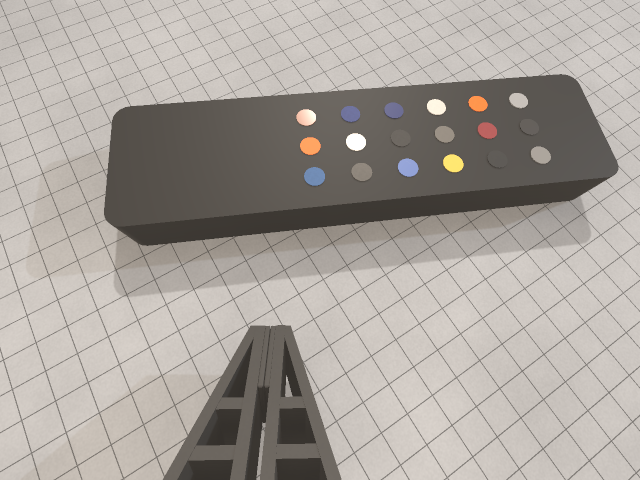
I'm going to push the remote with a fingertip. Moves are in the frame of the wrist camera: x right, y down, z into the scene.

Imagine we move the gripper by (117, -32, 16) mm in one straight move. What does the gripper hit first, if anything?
Nothing
